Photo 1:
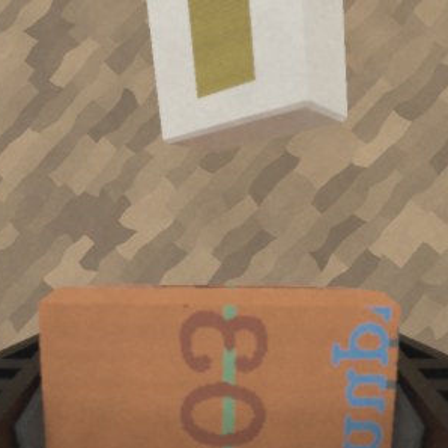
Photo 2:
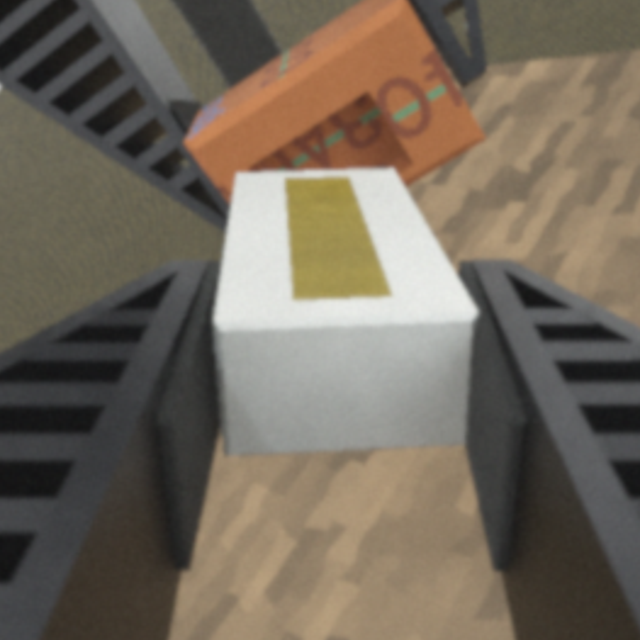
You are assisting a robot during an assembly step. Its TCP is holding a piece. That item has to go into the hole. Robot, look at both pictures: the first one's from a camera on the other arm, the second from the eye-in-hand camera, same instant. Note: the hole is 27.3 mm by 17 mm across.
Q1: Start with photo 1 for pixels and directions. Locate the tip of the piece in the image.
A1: [254, 133]
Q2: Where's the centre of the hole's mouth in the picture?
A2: [238, 286]
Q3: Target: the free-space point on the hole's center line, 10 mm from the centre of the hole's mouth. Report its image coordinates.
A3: [239, 227]
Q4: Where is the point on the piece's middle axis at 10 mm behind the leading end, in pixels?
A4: [248, 65]
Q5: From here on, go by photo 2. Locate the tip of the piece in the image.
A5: [315, 214]
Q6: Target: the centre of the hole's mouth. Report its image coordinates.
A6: [331, 165]
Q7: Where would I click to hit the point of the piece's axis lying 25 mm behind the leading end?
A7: [325, 267]
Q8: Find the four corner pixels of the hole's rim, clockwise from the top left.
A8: [248, 167], [368, 90], [414, 164], [297, 234]
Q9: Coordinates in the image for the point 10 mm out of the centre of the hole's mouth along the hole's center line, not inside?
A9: [331, 184]
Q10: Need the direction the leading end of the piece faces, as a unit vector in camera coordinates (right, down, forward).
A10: [-0.07, -0.38, 0.92]
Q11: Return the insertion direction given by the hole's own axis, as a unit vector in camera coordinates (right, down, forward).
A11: [0.00, -0.47, 0.88]
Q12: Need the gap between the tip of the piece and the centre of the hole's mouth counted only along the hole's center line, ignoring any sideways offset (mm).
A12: 24.5
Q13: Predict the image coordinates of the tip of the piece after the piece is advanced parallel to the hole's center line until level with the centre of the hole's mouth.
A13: [317, 165]
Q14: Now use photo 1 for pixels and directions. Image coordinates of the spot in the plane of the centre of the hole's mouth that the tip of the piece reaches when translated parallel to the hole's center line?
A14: [251, 287]
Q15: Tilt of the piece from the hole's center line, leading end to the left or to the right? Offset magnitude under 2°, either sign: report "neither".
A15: Right
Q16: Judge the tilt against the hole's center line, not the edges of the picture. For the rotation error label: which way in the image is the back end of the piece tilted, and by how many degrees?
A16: Left, 6°
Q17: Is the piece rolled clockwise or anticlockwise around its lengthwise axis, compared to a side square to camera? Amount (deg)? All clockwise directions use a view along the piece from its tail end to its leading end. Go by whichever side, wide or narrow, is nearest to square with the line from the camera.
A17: 29° clockwise
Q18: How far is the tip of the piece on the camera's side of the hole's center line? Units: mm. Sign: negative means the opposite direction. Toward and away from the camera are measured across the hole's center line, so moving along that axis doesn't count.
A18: 1.5
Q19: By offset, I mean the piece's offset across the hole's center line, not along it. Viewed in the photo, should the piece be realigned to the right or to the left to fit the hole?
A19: Left
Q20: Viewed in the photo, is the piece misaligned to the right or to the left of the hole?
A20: Right
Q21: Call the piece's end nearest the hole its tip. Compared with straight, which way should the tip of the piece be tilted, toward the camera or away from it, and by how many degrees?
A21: Toward the camera, 3°
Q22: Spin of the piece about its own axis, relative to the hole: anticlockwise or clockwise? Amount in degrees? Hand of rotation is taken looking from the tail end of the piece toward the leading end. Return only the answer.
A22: 33° clockwise
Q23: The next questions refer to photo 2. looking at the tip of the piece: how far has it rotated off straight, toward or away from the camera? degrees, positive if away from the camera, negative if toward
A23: +6°
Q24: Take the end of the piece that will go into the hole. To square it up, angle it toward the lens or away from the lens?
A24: Toward the lens
